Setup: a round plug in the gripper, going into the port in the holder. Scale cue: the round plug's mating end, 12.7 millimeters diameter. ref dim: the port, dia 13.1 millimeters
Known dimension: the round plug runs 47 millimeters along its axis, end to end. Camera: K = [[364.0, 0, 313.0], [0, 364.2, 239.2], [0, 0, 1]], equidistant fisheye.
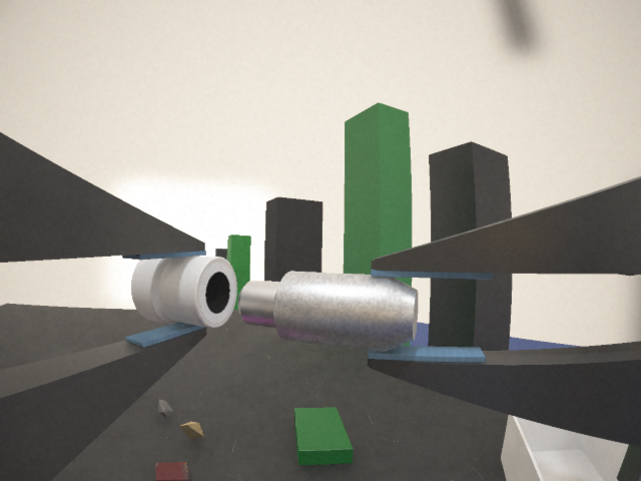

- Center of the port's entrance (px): [218, 292]
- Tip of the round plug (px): [246, 301]
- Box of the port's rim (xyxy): [205, 271, 230, 313]
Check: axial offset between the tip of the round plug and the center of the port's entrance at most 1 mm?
No
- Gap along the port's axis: 12 mm
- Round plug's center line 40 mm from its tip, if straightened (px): [387, 314]
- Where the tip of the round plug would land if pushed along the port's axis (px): [212, 297]
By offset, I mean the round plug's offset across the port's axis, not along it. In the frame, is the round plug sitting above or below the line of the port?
Below
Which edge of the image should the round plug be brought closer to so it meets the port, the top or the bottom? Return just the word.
top
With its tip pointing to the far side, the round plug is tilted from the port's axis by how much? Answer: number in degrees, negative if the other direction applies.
+0.5
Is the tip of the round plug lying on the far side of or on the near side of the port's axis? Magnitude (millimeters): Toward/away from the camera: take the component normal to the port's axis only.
Near side, 3 mm
